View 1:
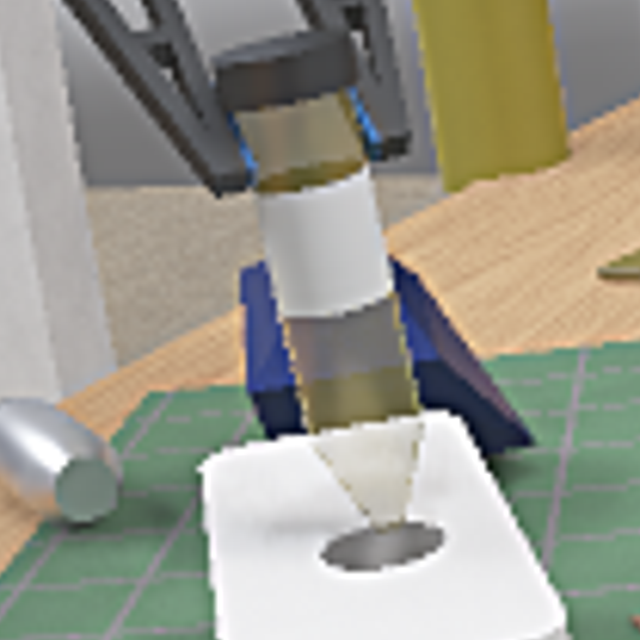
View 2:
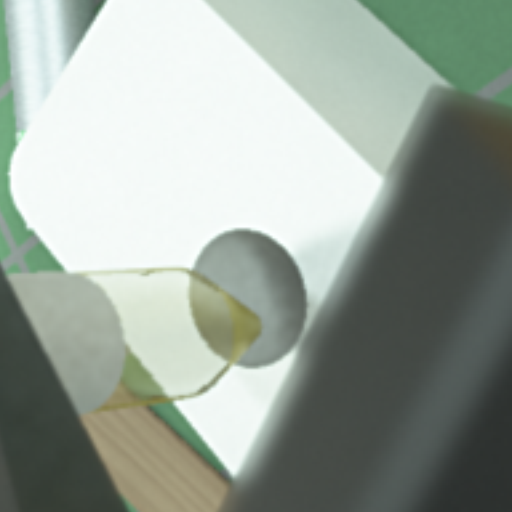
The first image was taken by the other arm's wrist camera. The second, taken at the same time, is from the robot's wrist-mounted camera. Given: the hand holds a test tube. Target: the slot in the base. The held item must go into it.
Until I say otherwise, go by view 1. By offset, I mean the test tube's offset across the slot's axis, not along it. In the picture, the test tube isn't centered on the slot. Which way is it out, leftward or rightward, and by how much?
Rightward, 1.3 mm
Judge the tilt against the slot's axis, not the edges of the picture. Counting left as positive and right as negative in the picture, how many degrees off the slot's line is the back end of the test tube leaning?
3°
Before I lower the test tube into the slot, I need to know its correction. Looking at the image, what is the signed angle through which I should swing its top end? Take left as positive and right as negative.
-3°
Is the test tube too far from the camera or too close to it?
Too far from the camera, by 3.2 mm.
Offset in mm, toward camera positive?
-3.2 mm
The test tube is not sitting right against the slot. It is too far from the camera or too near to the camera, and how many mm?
Too far from the camera, by 3.2 mm.
